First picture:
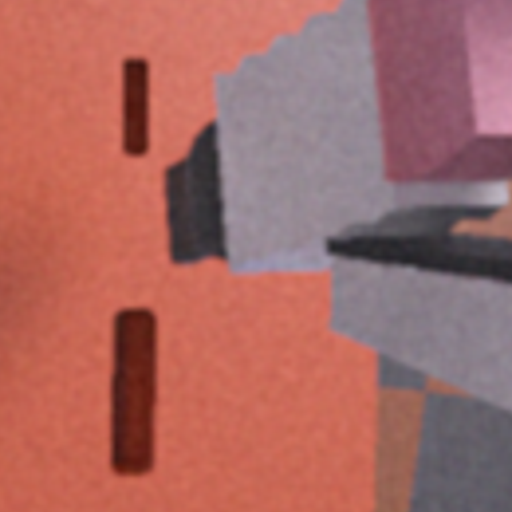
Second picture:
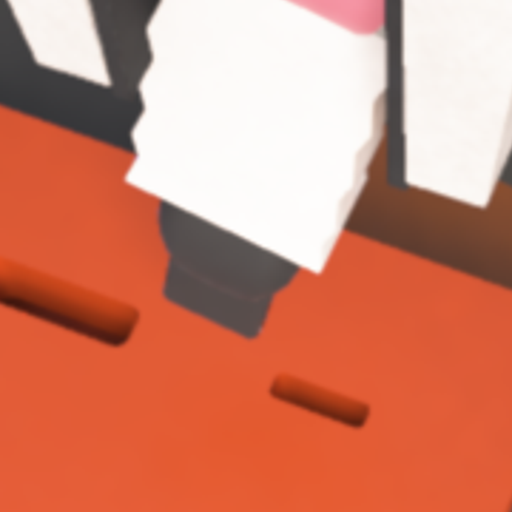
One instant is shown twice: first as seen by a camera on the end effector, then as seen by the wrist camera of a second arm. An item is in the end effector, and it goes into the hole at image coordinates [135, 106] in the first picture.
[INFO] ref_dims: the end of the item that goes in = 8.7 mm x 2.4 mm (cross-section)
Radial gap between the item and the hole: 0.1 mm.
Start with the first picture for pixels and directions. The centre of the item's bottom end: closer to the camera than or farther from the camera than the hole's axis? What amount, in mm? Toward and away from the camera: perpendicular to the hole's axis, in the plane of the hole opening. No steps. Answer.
0.3 mm closer

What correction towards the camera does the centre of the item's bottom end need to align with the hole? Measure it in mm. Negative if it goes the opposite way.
-0.3

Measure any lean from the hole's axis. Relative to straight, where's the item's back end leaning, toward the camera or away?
It's leaning toward the camera.

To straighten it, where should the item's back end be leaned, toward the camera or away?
It should be leaned away from the camera.

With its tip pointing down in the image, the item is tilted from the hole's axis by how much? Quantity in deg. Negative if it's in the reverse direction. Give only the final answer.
11

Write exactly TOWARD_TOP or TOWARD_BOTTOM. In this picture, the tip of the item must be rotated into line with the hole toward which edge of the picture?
TOWARD_TOP
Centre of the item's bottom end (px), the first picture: [178, 216]
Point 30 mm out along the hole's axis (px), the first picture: [300, 91]
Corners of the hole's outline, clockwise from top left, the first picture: [122, 56], [149, 57], [149, 157], [122, 157]
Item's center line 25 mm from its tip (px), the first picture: [309, 156]
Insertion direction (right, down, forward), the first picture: [-0.28, 0.07, 0.96]
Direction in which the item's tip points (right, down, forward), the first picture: [-0.23, 0.26, 0.94]
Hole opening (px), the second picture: [319, 400]
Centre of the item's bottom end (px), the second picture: [213, 309]
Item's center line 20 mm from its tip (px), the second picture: [249, 173]
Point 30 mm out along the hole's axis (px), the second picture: [319, 199]
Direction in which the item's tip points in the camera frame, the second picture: [-0.19, 0.31, 0.93]
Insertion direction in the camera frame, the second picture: [0.00, 0.34, 0.94]
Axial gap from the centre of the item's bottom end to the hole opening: 8.9 mm
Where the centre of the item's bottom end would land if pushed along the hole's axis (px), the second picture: [219, 362]
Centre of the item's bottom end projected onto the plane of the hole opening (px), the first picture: [135, 214]
